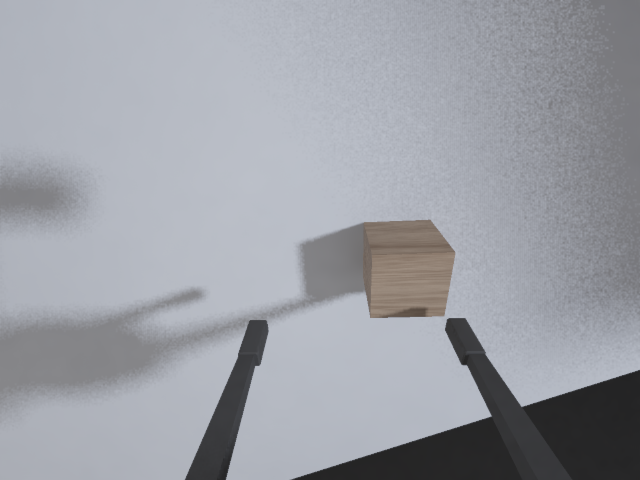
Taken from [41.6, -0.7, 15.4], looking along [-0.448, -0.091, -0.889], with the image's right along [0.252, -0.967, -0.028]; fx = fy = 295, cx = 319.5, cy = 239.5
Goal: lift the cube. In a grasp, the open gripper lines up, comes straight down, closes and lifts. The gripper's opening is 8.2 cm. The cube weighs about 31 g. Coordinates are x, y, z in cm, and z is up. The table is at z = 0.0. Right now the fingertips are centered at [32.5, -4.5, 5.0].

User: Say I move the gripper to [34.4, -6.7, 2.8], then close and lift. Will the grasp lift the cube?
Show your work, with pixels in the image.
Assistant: Open fingertips: [324, 277] and [488, 274]
Their height above the table: 2.8 cm
Way in: clear.
The fingers overlap it by 0.9 cm from their tips.
Width at the pads: 3.6 cm
Once gripped, the pads press on it head-on.
Weight: about 31 g
Center of mass: [401, 266], 0.1 cm horizontally from the middle of where it's gripped
The pads can hold that.
Answer: Yes.

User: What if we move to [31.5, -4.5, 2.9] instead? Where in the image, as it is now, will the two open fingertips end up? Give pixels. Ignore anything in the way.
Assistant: [272, 311] and [423, 309]

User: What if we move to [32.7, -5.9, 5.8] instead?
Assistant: [296, 341] and [483, 340]
